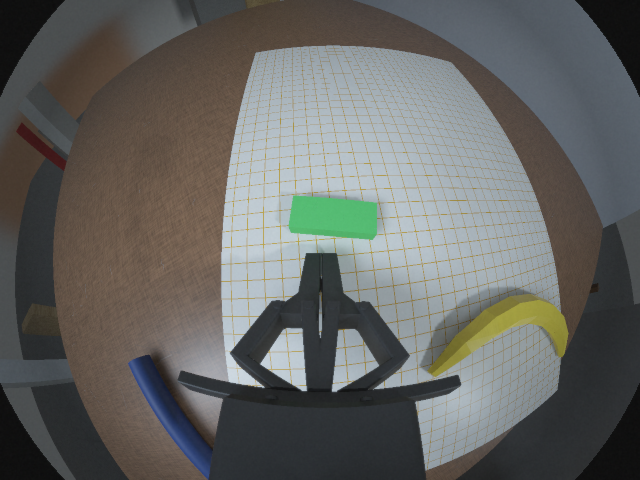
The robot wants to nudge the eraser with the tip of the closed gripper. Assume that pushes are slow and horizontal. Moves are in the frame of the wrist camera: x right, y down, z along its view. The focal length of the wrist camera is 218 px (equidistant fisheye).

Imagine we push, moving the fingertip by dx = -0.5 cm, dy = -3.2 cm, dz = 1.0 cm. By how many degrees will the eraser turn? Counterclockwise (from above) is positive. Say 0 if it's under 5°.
-25

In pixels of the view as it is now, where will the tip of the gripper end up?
(314, 213)

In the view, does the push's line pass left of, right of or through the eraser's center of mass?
Left of it
